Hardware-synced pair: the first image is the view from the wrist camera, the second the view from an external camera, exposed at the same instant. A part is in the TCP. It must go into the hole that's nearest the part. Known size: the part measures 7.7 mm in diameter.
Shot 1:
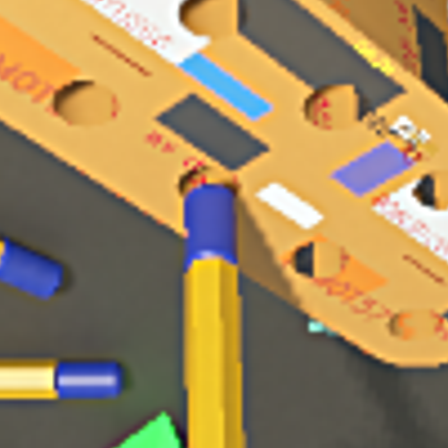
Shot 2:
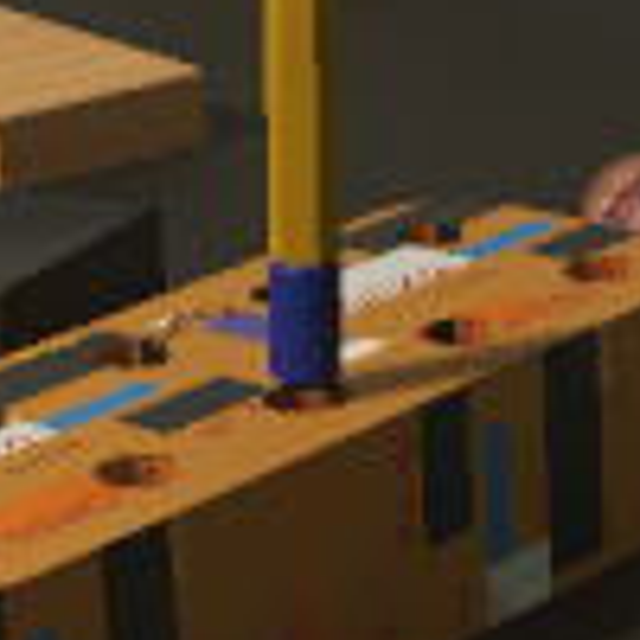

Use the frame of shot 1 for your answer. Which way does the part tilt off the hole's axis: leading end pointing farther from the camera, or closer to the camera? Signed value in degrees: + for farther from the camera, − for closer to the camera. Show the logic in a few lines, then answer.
Leading end at [210, 195]
30 mm back along its center line: [213, 367]
If it were straight, that would be at [208, 361]
The difference has a component of 5.7 px farther from the camera
At about 3.95 px/mm, that's 5.7 / 3.95 = 1.4 mm
Its tail end leans asin(1.4 / 30) = 3° that way, so its leading end points closer to the camera
=> -3
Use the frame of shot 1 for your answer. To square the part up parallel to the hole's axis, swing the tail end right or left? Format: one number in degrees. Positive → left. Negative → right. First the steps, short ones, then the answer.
Leading end at [210, 195]
30 mm back along its center line: [213, 367]
If it were straight, that would be at [208, 361]
The difference has a component of 4.9 px right
At about 7.21 px/mm, that's 4.9 / 7.21 = 0.7 mm
Its tail end leans asin(0.7 / 30) = 1° that way, so its leading end points left
=> 1
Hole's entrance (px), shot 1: [209, 187]
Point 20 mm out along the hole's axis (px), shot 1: [208, 293]
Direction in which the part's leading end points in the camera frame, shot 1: [-0.02, -0.79, 0.61]
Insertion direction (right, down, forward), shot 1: [0.00, -0.76, 0.65]
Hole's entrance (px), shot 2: [308, 397]
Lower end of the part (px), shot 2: [306, 382]
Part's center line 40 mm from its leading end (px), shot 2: [302, 7]
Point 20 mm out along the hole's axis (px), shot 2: [297, 215]
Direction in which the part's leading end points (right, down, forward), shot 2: [0.02, 0.93, 0.36]
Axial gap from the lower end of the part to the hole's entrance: 1.6 mm
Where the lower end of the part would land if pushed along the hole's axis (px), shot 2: [307, 397]
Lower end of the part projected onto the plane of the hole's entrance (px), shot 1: [210, 186]
